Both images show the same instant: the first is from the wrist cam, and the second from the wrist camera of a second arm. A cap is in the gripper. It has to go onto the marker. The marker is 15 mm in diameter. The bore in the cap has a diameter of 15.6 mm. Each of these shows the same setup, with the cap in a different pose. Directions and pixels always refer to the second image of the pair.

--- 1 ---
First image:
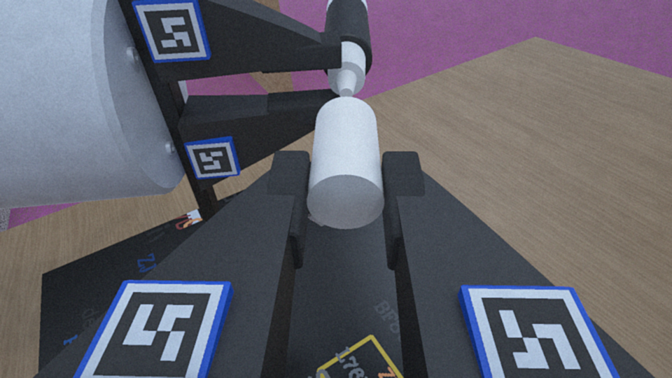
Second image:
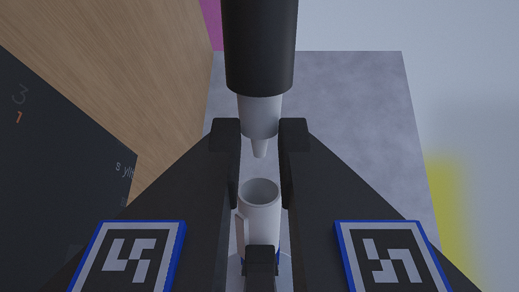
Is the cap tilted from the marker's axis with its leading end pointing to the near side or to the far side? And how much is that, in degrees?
0 degrees
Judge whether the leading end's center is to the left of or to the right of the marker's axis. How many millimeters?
0.0 mm
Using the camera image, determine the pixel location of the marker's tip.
x=259, y=154
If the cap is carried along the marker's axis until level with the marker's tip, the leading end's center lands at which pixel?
x=259, y=154
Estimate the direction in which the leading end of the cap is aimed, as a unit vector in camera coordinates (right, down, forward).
[0.00, -0.82, -0.57]

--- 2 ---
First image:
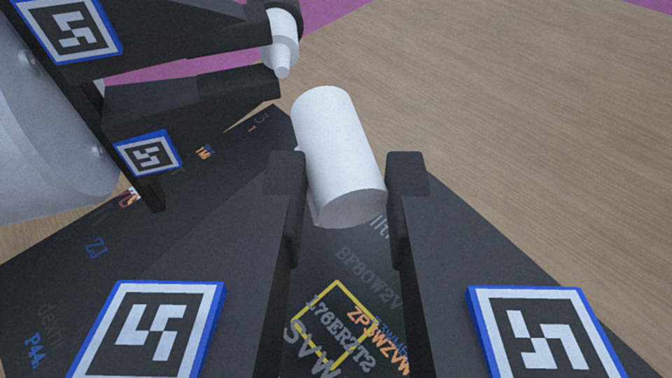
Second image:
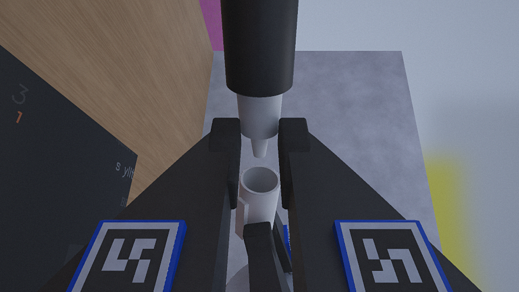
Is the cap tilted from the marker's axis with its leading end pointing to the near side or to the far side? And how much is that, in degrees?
5 degrees to the near side
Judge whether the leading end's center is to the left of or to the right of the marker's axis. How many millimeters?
0.4 mm right
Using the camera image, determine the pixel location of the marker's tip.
x=259, y=154
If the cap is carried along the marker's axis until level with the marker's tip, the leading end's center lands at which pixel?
x=260, y=139
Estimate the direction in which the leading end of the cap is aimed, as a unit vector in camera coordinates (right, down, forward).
[0.08, -0.77, -0.64]

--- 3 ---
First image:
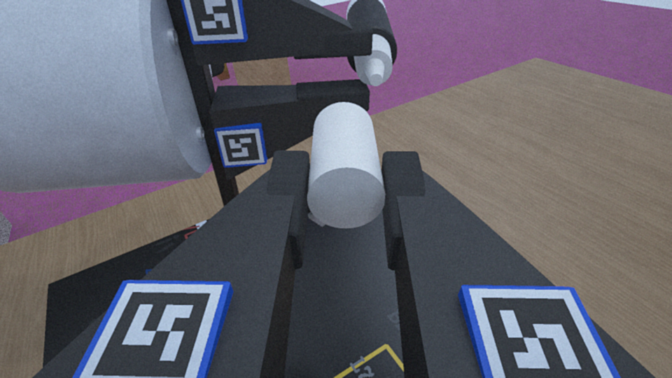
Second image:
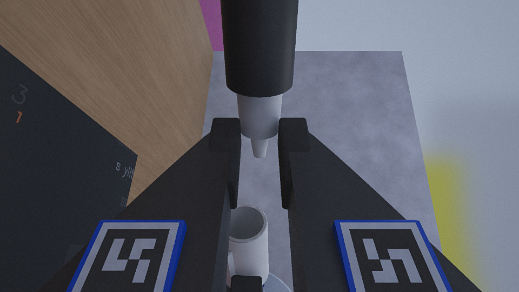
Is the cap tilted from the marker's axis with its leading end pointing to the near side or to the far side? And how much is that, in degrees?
2 degrees to the near side
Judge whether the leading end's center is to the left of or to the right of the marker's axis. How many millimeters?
6.5 mm left
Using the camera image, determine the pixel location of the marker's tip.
x=259, y=154
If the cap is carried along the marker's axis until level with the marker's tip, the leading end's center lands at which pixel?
x=241, y=174
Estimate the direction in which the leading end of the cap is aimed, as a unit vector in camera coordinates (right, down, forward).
[-0.03, -0.81, -0.59]
